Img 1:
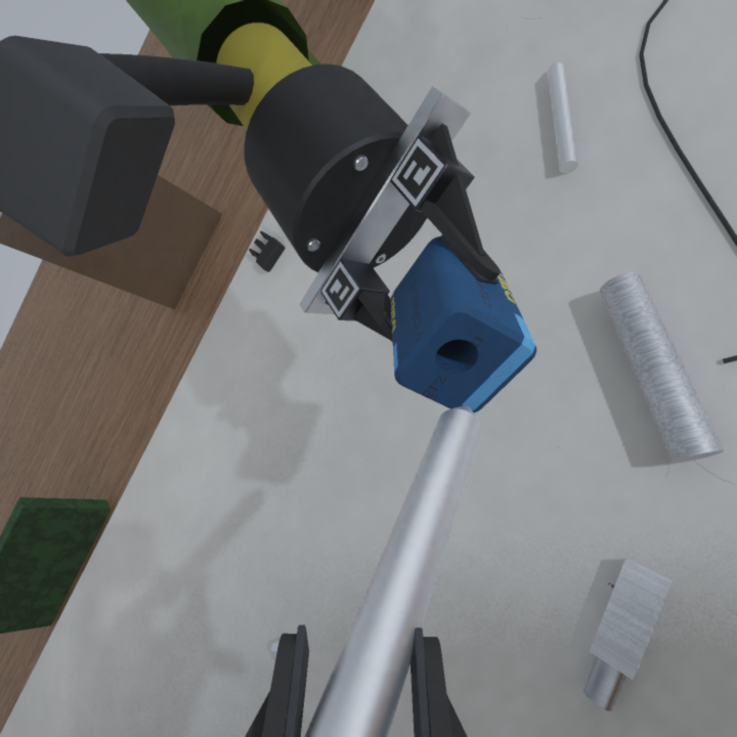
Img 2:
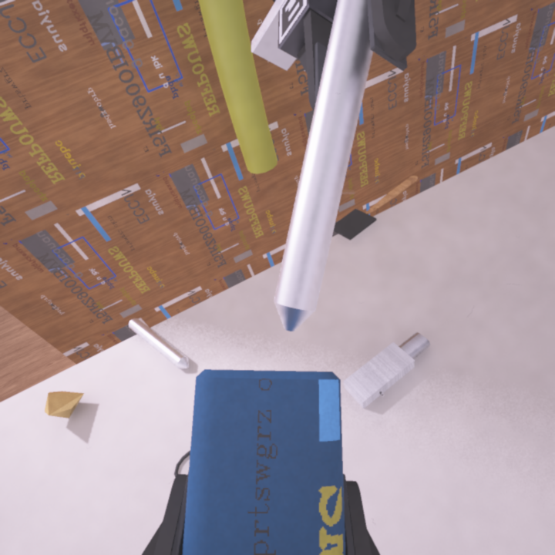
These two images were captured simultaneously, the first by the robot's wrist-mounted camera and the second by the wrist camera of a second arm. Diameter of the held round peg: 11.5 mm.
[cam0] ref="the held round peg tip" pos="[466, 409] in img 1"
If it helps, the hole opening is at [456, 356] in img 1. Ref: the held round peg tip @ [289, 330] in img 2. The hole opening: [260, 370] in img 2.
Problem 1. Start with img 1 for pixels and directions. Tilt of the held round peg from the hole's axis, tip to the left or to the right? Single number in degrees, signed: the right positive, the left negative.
20.7
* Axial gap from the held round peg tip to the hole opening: 10.8 mm
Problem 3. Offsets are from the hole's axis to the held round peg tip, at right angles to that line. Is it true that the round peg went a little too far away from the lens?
Yes
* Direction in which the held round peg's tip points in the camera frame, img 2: [-0.21, 0.98, 0.07]
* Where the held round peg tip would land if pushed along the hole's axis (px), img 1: [460, 383]
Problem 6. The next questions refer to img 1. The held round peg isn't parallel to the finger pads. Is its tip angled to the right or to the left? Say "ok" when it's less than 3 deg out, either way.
Right
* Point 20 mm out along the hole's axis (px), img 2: [263, 290]
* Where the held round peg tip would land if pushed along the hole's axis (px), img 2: [288, 371]
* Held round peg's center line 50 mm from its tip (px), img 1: [407, 570]
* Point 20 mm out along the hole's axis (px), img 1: [467, 405]
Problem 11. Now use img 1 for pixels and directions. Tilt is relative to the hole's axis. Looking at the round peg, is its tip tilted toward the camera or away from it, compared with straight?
away
